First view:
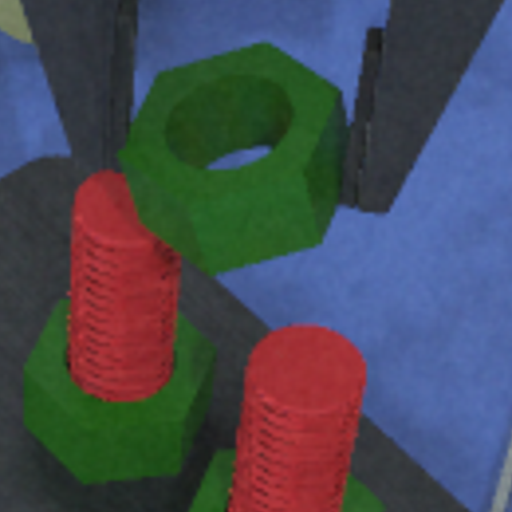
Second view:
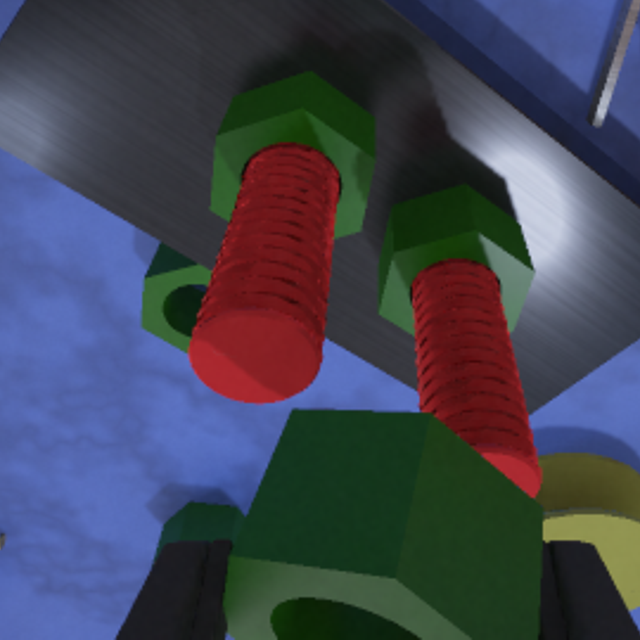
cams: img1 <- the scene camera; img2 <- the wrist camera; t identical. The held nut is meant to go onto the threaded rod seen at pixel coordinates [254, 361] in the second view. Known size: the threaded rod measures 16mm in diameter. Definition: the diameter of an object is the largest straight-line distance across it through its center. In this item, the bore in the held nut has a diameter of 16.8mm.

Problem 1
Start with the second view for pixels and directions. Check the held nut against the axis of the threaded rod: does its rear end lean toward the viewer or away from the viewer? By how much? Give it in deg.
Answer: away, 3 degrees

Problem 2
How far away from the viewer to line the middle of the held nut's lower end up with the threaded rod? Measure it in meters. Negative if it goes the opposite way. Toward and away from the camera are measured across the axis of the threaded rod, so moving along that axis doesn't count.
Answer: -0.0040

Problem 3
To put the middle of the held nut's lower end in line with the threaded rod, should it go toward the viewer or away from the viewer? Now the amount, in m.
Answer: toward, 0.0040 m
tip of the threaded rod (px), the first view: (129, 203)
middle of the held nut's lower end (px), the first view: (248, 194)
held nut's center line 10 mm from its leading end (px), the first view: (233, 141)
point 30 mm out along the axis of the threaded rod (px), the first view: (139, 42)
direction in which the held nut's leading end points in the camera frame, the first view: [0.28, 0.57, 0.77]
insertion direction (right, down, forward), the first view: [0.02, 0.57, 0.82]
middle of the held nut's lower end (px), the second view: (399, 492)
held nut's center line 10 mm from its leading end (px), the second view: (373, 606)
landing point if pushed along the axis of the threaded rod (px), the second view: (397, 394)
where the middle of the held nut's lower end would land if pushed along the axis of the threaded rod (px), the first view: (241, 251)
